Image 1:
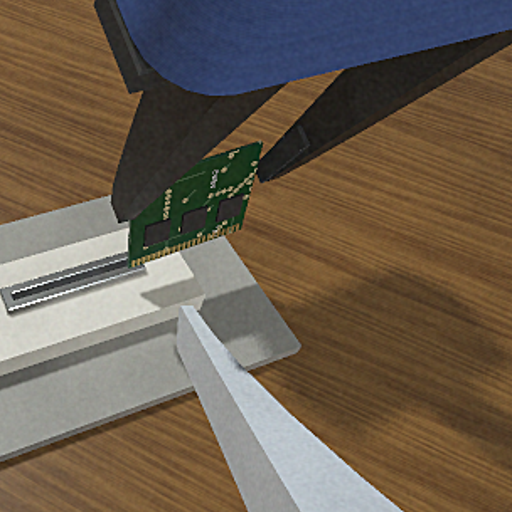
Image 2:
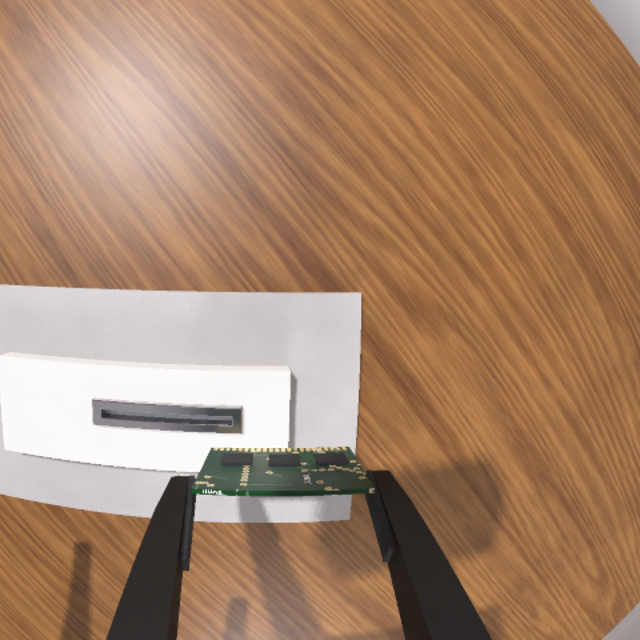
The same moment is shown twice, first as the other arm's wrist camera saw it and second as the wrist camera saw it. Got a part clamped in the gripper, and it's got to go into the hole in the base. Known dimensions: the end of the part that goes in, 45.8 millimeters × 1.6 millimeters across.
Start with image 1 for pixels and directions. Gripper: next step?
Swing the part's rear end 5° right and 2° to the near side, pivoting on its leading end. Move the part 37 mm left and 16 mm to the near side. Then guide it straight in.
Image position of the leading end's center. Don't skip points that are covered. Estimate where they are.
(185, 247)
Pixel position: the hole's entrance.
(73, 277)
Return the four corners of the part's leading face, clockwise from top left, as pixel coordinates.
(127, 265), (237, 227), (240, 230), (129, 268)
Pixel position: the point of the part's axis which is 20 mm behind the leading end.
(191, 207)
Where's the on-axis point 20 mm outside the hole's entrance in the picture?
(76, 243)
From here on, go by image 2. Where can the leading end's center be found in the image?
(280, 450)
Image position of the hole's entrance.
(164, 418)
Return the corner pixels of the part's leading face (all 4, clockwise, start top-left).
(212, 446), (347, 446), (347, 450), (212, 451)
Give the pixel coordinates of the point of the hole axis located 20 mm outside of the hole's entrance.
(153, 436)
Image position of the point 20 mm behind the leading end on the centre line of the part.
(281, 469)
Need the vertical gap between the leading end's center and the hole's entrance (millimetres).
9
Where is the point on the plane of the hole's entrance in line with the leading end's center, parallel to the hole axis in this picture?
(278, 441)
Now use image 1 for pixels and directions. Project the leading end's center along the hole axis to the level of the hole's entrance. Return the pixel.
(180, 263)
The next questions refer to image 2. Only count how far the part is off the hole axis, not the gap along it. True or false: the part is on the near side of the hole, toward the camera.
False
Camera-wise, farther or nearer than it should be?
Farther
